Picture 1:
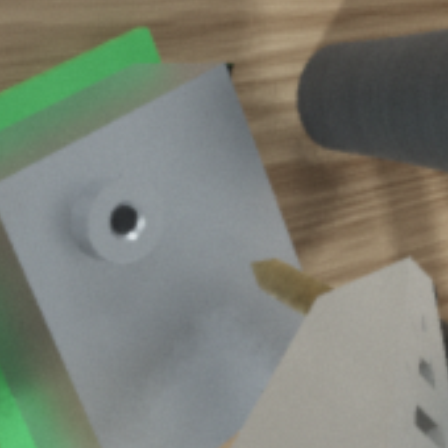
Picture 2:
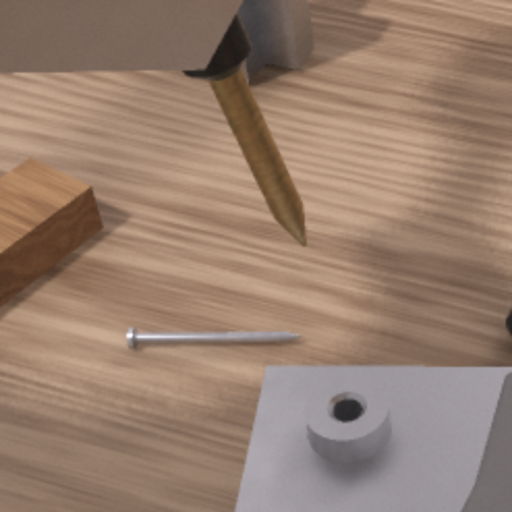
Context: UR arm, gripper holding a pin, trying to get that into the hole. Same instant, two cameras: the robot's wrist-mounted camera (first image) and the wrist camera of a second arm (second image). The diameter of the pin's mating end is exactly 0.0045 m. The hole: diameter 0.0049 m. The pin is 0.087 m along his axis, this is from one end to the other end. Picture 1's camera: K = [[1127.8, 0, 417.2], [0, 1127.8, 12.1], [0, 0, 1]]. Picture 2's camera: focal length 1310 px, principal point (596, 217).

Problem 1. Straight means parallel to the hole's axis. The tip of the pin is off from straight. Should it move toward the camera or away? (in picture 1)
toward
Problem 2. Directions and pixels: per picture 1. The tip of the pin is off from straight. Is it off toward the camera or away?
away
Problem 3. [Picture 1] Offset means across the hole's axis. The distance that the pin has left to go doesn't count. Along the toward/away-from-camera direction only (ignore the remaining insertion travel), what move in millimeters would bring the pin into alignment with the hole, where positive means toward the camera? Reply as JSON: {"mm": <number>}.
{"mm": -1.2}
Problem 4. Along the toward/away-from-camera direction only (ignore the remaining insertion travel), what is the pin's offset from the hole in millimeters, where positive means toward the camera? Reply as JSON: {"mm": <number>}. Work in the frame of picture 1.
{"mm": 1.2}
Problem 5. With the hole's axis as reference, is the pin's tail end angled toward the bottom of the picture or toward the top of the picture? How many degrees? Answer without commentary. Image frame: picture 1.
Down, 7°
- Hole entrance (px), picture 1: (127, 220)
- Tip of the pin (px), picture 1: (252, 264)
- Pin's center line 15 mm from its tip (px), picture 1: (298, 291)
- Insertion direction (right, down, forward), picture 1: [-0.69, 0.04, 0.72]
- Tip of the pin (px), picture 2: (304, 245)
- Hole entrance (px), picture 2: (346, 407)
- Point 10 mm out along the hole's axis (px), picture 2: (341, 366)
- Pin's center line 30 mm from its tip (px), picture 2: (225, 76)
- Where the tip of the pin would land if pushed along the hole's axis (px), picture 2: (330, 412)
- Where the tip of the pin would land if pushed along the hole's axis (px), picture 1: (116, 234)
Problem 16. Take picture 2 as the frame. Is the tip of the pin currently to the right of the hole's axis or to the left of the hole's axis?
Left
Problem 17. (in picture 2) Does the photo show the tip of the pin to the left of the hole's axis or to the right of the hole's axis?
Left
